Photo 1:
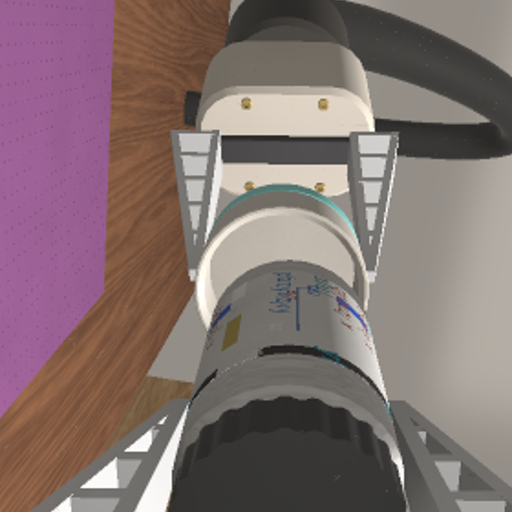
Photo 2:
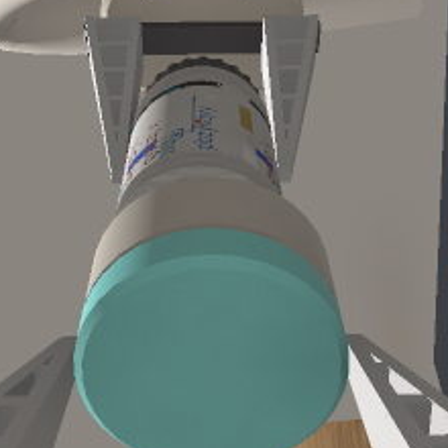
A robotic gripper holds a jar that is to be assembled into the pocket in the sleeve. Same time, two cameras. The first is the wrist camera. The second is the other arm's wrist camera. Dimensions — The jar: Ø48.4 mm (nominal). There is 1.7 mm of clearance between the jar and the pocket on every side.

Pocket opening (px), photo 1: (281, 294)
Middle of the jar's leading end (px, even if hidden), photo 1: (289, 334)
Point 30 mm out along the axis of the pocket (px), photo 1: (280, 329)
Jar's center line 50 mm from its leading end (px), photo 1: (288, 416)
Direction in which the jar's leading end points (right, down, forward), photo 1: [0.00, -0.48, 0.88]
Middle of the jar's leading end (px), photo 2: (200, 252)
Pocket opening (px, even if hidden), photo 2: (210, 285)
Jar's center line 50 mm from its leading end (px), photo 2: (201, 172)
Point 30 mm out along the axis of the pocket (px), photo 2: (210, 225)
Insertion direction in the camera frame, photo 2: [0.00, 0.61, -0.79]
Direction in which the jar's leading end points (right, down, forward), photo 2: [0.00, 0.61, -0.79]
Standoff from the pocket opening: 23.3 mm
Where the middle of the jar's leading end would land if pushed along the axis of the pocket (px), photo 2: (199, 300)
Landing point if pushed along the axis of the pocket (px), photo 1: (289, 306)

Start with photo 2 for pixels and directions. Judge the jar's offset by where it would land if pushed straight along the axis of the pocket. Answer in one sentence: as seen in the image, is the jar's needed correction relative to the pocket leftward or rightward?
Its needed correction is rightward.

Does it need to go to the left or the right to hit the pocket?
right

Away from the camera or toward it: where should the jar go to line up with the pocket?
Toward it

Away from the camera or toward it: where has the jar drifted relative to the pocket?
Away from it

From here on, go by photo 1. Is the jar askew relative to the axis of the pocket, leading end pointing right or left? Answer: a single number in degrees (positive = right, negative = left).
0
